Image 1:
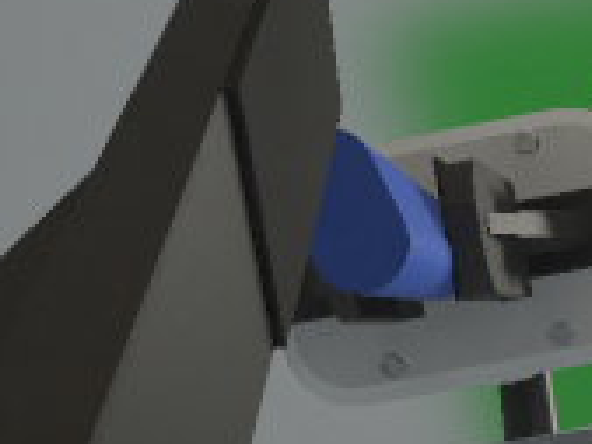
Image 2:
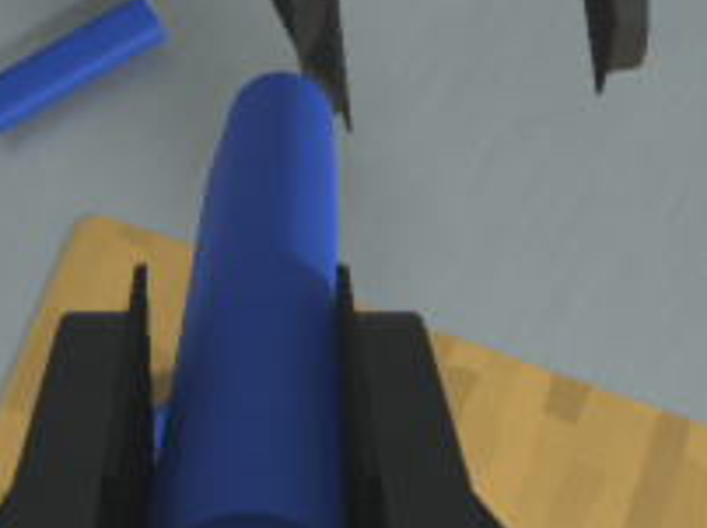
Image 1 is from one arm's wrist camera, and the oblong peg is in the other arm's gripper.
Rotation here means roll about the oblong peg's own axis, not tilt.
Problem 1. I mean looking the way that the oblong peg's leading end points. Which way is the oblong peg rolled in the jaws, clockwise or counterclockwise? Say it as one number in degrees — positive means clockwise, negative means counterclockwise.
17.8
